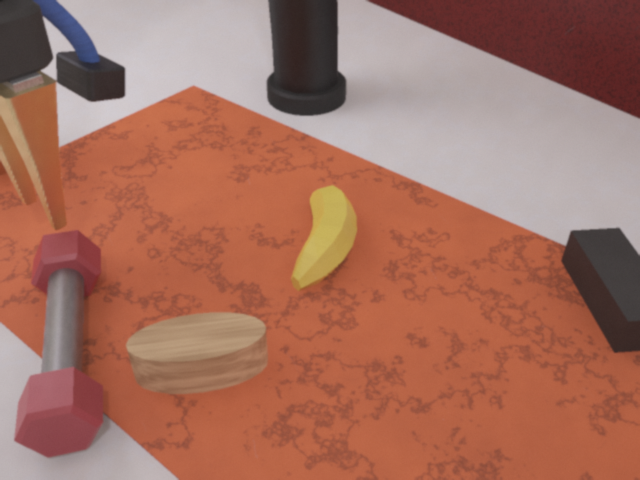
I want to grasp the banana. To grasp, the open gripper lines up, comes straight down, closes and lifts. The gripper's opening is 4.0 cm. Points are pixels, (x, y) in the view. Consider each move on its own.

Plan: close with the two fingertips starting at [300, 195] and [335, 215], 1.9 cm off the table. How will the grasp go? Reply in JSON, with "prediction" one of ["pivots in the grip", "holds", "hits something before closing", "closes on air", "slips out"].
{"prediction": "hits something before closing"}

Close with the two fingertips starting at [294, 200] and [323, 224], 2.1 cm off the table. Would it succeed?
No

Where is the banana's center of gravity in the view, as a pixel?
[328, 229]
